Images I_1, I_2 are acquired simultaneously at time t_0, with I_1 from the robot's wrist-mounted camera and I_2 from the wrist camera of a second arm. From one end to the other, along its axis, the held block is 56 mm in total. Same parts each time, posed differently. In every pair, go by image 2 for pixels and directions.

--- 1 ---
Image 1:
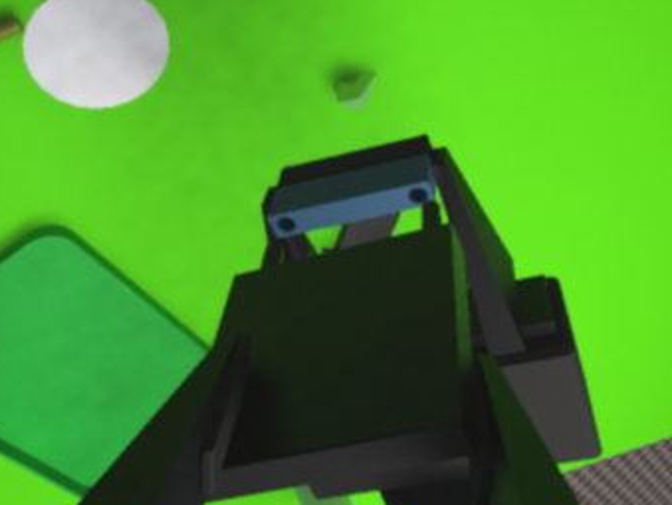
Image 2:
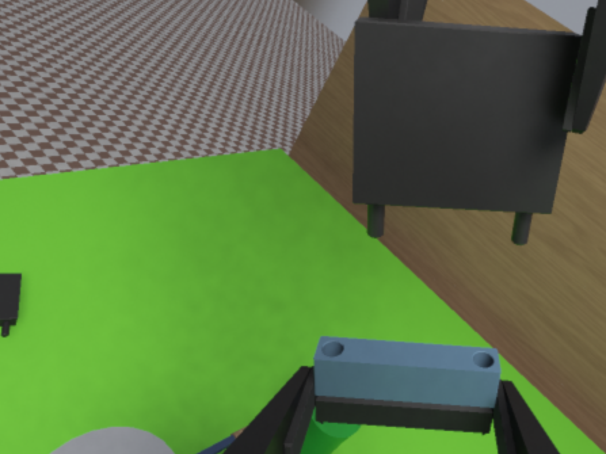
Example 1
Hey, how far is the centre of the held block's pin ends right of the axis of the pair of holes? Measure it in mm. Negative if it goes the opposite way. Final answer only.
7.7
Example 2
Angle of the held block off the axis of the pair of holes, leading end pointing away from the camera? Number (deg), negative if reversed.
0
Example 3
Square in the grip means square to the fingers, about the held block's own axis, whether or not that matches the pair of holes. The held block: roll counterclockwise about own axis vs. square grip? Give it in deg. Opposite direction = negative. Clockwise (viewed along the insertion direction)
25
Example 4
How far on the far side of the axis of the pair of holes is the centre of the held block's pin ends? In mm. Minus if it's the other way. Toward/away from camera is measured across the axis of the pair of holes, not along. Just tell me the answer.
17.0
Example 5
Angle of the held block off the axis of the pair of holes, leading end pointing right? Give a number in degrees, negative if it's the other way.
0
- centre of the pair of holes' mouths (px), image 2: (408, 353)

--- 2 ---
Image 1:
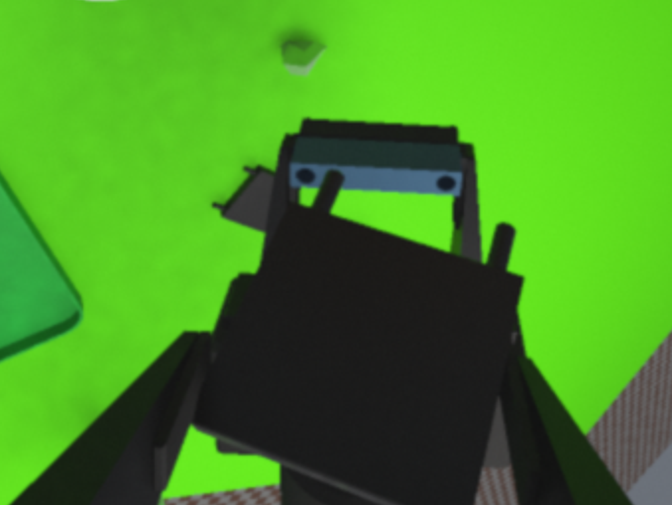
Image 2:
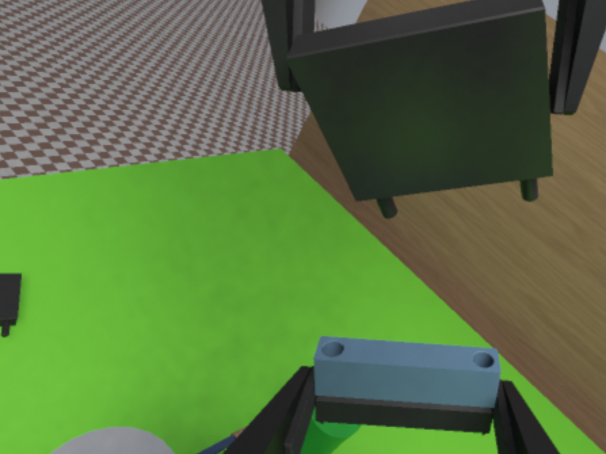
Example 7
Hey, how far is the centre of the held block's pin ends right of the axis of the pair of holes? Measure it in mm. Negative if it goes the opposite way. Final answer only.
9.7
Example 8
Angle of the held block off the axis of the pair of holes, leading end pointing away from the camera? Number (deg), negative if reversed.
23
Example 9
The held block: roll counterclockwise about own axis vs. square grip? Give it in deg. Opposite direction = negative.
3
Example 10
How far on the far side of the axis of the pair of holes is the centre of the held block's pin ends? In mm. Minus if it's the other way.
23.2
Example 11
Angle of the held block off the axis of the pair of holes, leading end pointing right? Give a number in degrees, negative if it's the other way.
15
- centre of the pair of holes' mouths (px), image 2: (408, 353)

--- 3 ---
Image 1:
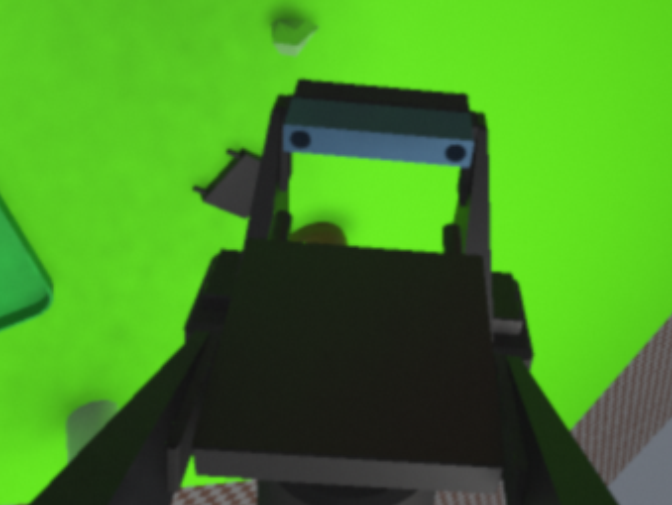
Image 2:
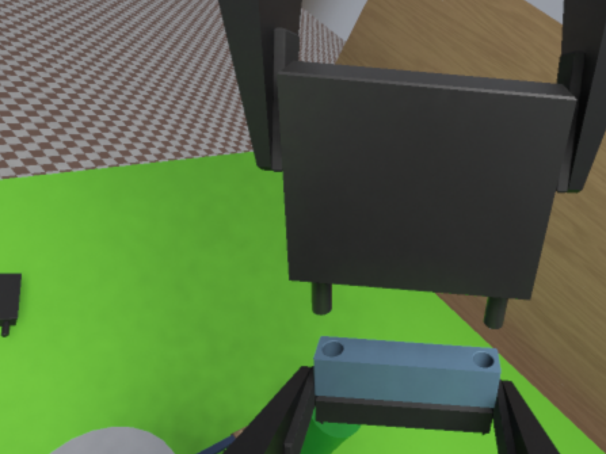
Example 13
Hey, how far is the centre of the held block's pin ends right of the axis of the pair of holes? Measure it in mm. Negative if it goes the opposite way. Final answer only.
-0.8
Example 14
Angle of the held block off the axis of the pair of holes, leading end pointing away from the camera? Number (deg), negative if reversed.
3
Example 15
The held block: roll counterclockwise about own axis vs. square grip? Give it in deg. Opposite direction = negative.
0
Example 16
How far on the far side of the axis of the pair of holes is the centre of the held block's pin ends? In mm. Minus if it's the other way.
-7.9
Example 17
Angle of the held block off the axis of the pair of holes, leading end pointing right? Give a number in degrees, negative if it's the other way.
-1
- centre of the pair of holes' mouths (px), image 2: (408, 353)

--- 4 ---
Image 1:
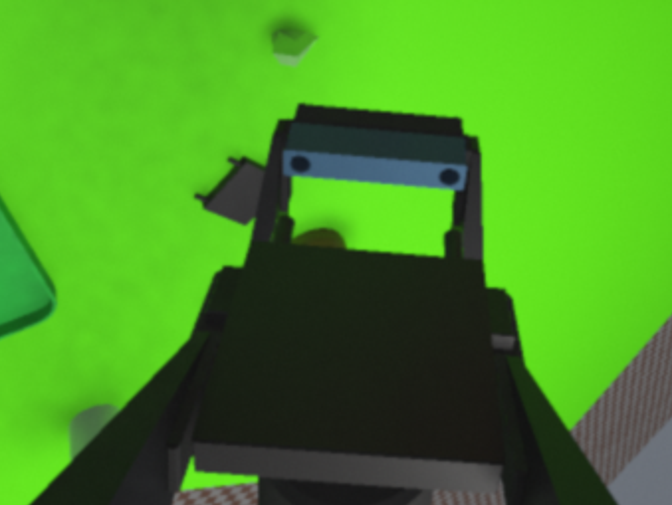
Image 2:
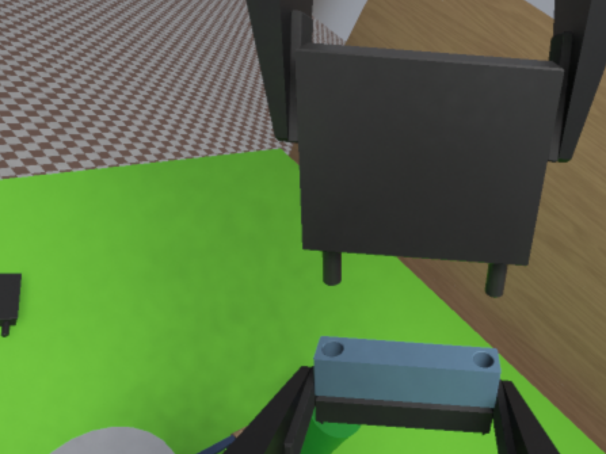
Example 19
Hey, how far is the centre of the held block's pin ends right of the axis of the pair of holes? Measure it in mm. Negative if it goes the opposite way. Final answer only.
0.0
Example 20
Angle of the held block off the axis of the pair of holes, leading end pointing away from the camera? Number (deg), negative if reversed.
0
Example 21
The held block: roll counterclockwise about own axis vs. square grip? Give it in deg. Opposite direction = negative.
0
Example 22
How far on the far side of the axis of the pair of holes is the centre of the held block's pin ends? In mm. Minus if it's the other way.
0.0
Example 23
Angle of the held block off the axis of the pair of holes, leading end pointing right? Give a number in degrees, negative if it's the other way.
0
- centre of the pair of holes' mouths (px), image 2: (408, 353)
